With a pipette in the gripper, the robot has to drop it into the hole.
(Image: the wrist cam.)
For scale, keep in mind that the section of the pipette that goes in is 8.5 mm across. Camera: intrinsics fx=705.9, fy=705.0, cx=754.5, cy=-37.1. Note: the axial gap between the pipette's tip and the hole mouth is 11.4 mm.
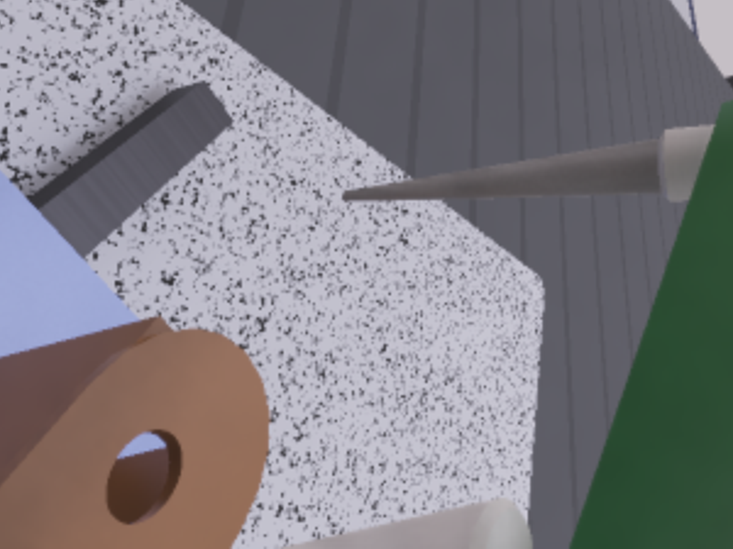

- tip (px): (345, 196)
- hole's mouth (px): (146, 475)
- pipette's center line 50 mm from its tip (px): (666, 165)
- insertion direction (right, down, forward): [-0.96, 0.28, 0.08]
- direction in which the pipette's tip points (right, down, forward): [-1.00, 0.09, -0.02]
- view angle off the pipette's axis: 61 deg
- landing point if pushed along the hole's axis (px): (279, 214)
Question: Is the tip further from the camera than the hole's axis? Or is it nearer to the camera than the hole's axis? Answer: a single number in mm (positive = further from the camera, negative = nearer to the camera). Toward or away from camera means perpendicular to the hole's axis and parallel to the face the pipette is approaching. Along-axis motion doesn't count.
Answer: +20.9
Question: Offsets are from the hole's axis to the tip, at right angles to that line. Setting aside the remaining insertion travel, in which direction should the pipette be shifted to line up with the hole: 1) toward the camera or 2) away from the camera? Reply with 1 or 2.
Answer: 1
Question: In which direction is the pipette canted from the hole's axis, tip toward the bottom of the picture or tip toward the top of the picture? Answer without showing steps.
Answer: up
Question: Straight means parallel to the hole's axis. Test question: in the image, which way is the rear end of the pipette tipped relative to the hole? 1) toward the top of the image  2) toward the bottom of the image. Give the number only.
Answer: 2
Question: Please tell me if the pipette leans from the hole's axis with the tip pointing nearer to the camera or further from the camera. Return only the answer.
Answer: nearer
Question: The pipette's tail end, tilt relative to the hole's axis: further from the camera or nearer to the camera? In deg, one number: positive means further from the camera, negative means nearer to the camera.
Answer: +9
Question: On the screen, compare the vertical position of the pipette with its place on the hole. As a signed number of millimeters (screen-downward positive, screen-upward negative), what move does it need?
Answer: +28.1 mm
